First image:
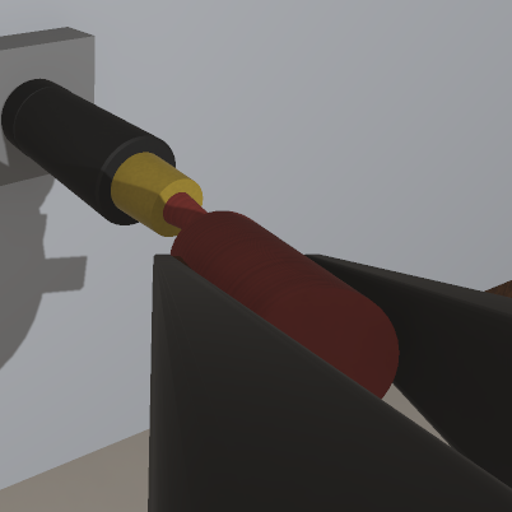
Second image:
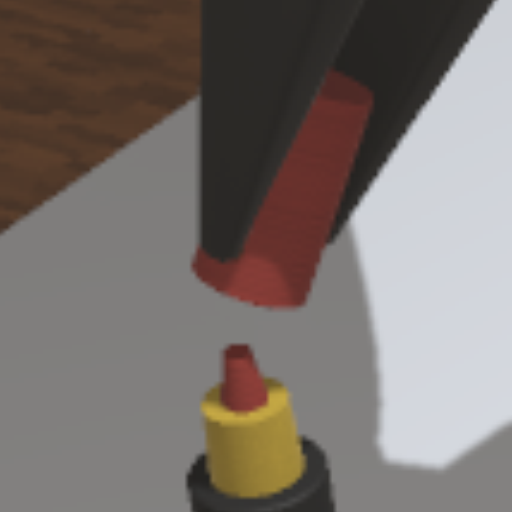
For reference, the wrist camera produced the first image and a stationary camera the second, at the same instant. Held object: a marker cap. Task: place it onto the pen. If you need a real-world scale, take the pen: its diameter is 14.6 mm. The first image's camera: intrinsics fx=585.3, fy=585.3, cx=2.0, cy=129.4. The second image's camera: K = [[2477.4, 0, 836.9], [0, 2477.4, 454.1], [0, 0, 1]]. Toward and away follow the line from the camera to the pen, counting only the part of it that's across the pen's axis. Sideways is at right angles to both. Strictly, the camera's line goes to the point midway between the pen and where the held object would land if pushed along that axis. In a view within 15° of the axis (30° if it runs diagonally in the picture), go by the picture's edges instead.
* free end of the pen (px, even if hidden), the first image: [207, 228]
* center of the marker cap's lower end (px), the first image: [219, 259]
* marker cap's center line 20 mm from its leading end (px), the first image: [271, 309]
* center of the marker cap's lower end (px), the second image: [249, 283]
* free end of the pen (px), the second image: [236, 351]
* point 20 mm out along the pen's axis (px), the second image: [216, 238]
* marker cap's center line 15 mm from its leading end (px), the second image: [278, 193]
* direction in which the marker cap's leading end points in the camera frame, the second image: [-0.37, 0.88, 0.32]
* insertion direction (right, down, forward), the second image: [0.00, 0.81, 0.59]
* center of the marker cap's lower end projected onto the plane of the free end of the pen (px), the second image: [257, 333]
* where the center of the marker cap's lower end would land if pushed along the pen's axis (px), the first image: [184, 234]
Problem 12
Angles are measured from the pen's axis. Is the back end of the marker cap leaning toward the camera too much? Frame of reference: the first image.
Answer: Yes
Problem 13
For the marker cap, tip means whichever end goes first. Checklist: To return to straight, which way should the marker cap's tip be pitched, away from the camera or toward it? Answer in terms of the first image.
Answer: The tip should be pitched 27° toward the camera.
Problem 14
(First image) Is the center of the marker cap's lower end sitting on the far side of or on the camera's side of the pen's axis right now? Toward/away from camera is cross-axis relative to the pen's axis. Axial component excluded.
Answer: camera's side
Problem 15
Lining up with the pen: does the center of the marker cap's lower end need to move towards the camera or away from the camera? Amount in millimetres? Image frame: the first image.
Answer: 4.3 mm away
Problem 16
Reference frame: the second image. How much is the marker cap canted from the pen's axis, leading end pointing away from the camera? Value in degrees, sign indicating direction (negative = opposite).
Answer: -10
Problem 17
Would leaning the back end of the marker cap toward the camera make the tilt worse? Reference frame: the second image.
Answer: No
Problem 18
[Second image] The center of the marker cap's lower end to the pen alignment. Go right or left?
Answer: left
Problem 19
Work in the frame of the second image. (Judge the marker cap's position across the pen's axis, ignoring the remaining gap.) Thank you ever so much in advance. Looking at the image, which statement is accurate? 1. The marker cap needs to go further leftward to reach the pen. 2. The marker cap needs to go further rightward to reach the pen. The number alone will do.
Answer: 1
